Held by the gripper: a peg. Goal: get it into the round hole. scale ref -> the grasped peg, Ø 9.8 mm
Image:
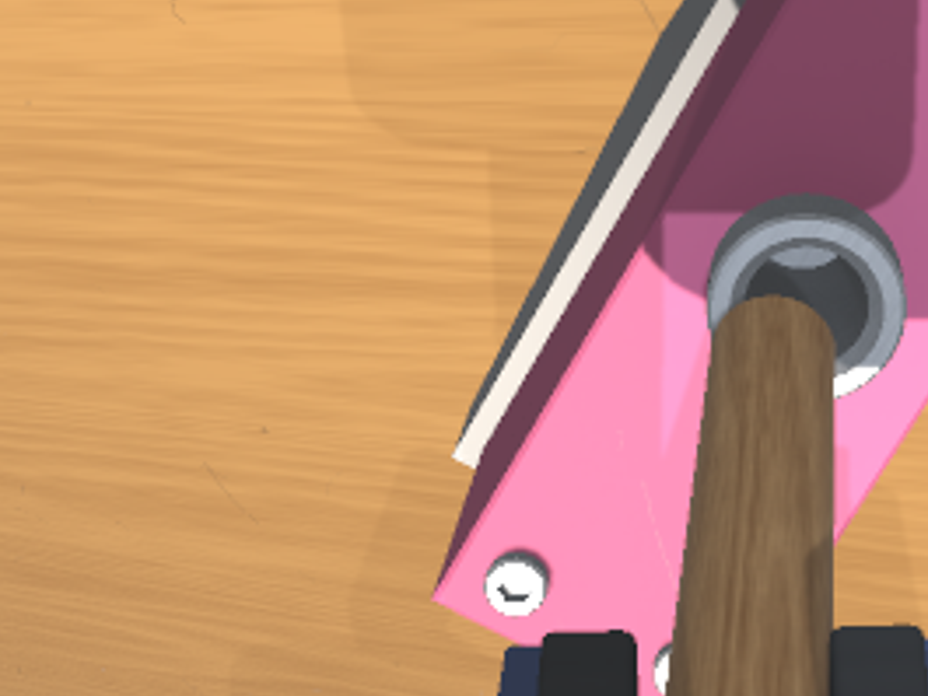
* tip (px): (773, 352)
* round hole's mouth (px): (806, 311)
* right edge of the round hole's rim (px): (869, 310)
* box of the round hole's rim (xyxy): [744, 251, 869, 370]
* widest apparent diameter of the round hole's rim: 126 px
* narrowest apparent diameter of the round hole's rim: 118 px
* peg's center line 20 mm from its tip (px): (764, 479)
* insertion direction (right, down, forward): [0.00, -0.29, 0.96]
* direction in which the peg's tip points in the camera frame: [0.03, -0.39, 0.92]
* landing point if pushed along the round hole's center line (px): (773, 342)
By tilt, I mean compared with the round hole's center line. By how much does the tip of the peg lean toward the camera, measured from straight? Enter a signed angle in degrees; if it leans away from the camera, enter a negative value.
6°
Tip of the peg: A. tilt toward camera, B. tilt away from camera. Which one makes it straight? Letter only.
B
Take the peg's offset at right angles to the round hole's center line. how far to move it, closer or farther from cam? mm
closer, 3 mm
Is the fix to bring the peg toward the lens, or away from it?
Toward the lens, 3 mm.
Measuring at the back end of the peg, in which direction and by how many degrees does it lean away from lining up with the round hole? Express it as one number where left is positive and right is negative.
+2°
